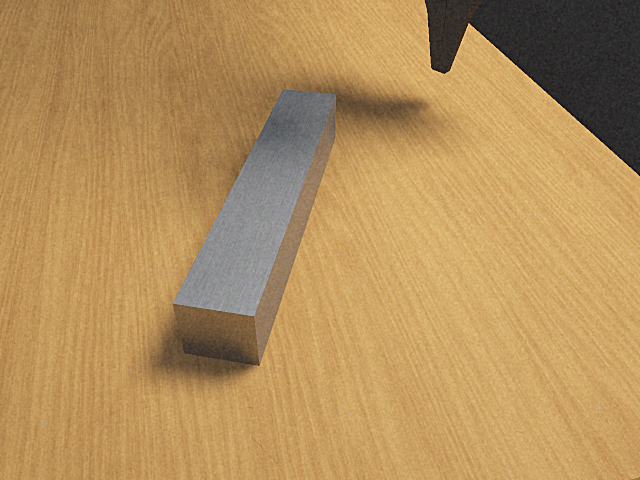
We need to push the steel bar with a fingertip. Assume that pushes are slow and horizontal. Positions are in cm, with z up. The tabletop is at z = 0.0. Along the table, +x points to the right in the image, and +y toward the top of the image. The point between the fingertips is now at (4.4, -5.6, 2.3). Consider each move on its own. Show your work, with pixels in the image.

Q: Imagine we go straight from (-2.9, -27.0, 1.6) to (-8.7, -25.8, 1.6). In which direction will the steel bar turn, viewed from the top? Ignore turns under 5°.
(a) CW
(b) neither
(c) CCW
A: Center of mass: (273, 201)
Path: (340, 319) to (204, 298)
Looking along the push, its line passes 7.2 cm left of the center of mass.
Pushing on the left turns it clockwise.
Answer: a

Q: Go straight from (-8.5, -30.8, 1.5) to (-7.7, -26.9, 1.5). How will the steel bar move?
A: Center of mass: (273, 201)
Path: (192, 400) to (226, 318)
The line of the push goes through the center of mass.
That leaves almost no lever to turn it.
Answer: It slides along with almost no turn.

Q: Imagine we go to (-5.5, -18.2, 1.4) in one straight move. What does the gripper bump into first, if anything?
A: Path of the gripper's tip: (440, 70) to (286, 195)
Height above the table: 2.3 cm to 1.4 cm
After 11.4 cm, a finger hits the steel bar at (324, 125).
Answer: The steel bar

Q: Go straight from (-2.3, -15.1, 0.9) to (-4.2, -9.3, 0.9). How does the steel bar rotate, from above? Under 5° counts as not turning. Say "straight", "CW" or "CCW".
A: Center of mass: (273, 201)
Path: (345, 168) to (313, 116)
Looking along the push, its line passes 4.9 cm right of the center of mass.
Pushing on the right turns it counterclockwise.
Answer: CCW

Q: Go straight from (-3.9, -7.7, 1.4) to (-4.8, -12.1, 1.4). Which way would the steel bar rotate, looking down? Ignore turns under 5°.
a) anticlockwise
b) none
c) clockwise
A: Center of mass: (273, 201)
Path: (317, 98) to (303, 133)
The line of the push goes through the center of mass.
That leaves almost no lever to turn it.
Answer: b

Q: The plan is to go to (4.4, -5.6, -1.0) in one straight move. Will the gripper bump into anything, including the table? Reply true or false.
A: Path of the gripper's tip: (440, 70) to (433, 114)
Height above the table: 2.3 cm to -1.0 cm
After 2.3 cm, a finger hits the table at (428, 100).
Answer: true
